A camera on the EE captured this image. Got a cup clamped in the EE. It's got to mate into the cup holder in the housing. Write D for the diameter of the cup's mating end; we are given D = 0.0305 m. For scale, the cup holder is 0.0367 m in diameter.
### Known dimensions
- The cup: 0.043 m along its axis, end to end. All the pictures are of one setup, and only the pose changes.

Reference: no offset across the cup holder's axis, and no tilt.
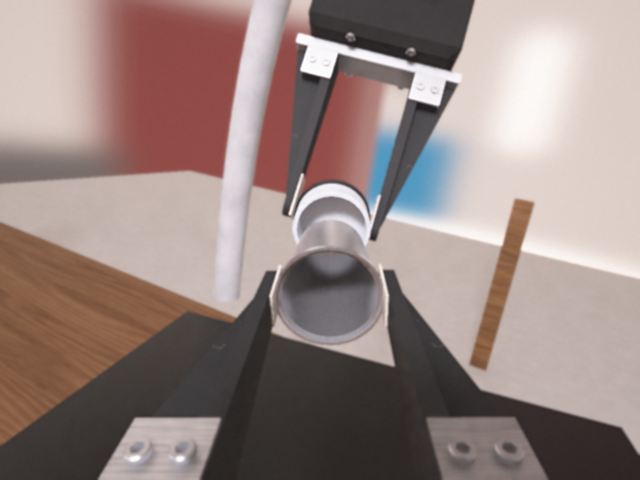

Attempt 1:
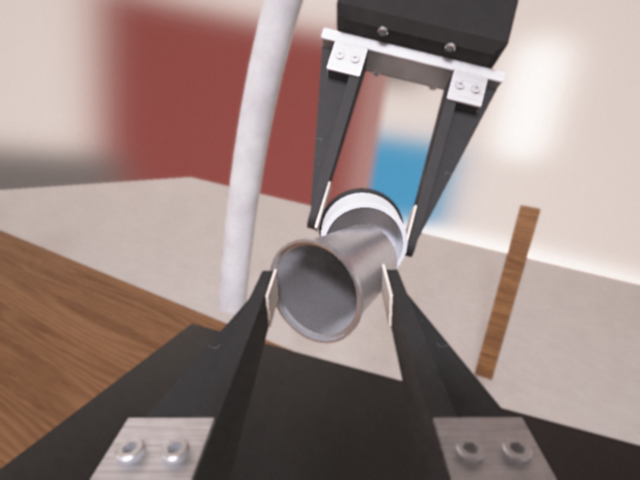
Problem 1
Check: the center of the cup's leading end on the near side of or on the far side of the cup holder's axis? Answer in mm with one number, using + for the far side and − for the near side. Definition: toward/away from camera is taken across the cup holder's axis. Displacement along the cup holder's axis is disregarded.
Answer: 2.8
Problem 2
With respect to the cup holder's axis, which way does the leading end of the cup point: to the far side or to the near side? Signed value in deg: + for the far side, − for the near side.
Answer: 9
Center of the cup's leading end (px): (365, 257)
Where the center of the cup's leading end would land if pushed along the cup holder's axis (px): (364, 250)
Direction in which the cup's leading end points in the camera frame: [0.53, -0.24, 0.82]

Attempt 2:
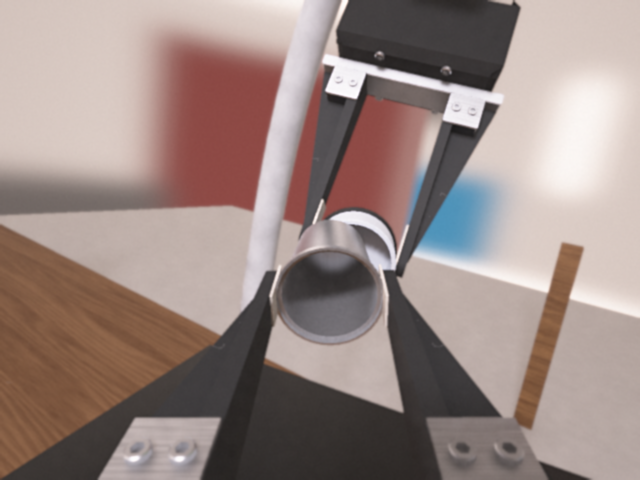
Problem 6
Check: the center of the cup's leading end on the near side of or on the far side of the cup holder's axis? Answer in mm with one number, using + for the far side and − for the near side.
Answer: -3.4
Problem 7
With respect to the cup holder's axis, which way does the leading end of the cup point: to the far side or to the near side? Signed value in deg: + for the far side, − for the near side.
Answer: -4
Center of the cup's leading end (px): (331, 251)
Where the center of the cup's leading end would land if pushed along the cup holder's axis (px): (331, 249)
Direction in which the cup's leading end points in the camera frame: [0.02, -0.35, 0.94]

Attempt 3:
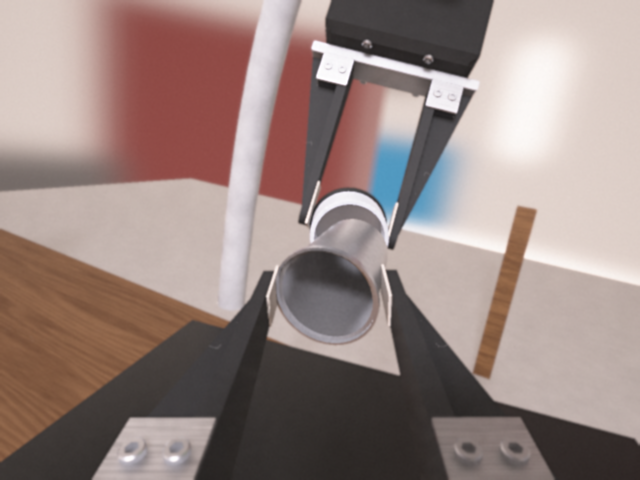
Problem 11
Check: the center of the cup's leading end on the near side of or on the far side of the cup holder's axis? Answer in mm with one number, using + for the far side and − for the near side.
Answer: -2.9
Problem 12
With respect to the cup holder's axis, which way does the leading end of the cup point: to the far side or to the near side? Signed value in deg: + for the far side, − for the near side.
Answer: 0
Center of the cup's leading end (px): (354, 251)
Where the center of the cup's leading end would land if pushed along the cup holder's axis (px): (352, 232)
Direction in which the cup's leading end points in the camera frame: [0.31, -0.36, 0.88]

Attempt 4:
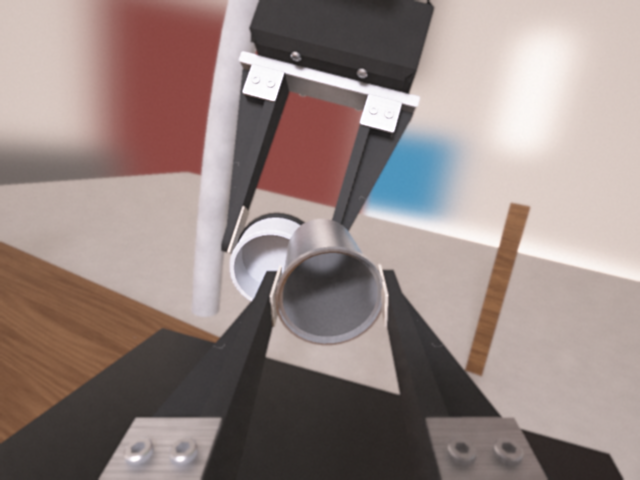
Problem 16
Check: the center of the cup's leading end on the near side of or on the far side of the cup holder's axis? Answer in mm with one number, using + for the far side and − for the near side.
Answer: -16.7
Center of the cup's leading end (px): (321, 250)
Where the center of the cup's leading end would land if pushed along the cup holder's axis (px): (321, 248)
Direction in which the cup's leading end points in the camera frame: [-0.10, -0.37, 0.92]

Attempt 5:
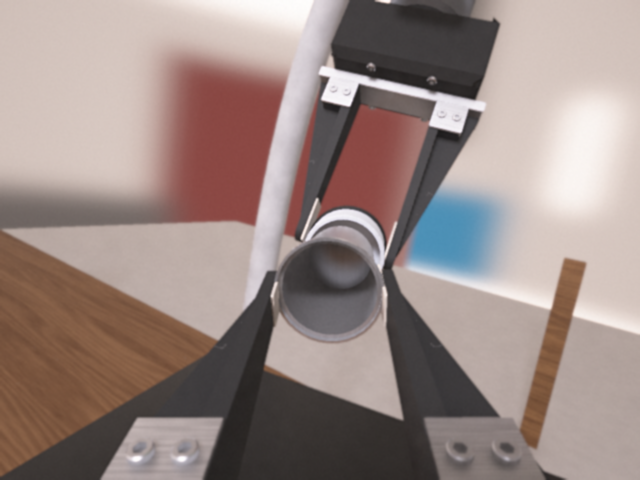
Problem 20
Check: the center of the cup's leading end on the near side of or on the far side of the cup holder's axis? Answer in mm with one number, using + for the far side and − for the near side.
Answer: -2.6
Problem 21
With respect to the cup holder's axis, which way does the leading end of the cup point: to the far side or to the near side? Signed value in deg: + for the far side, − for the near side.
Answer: 0
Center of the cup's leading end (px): (340, 258)
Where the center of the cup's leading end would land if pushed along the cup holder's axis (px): (343, 250)
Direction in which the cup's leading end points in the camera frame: [0.13, -0.22, 0.97]

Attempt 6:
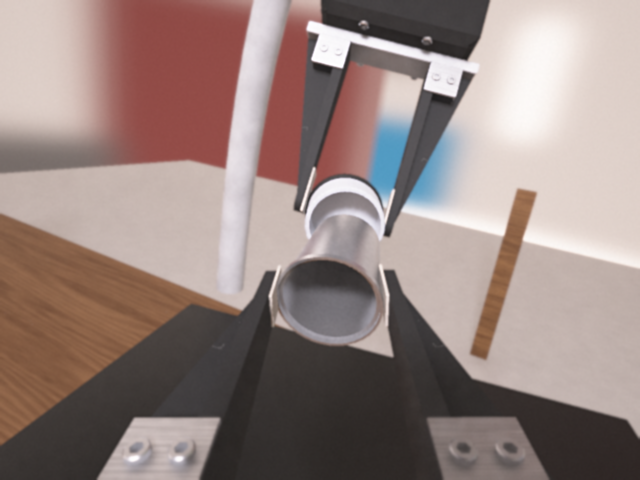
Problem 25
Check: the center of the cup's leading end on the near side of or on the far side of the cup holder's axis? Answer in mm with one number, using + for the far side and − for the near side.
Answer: -0.4
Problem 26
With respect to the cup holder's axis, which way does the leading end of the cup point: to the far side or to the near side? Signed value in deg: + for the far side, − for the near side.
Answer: -6
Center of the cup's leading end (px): (346, 244)
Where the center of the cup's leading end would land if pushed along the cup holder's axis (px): (345, 225)
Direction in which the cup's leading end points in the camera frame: [0.19, -0.47, 0.86]

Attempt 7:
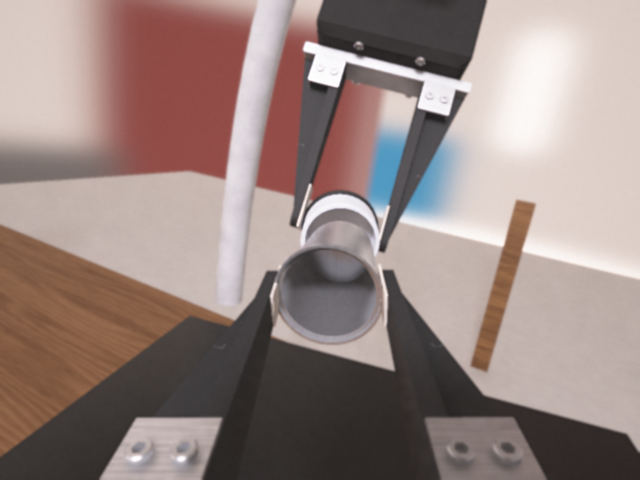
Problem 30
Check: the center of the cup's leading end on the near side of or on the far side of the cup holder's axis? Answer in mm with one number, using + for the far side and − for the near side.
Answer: -4.0
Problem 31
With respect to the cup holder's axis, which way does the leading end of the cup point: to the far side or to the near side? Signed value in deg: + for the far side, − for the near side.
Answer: 2
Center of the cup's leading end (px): (340, 253)
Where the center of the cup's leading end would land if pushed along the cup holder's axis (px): (339, 234)
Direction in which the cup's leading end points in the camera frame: [0.13, -0.32, 0.94]
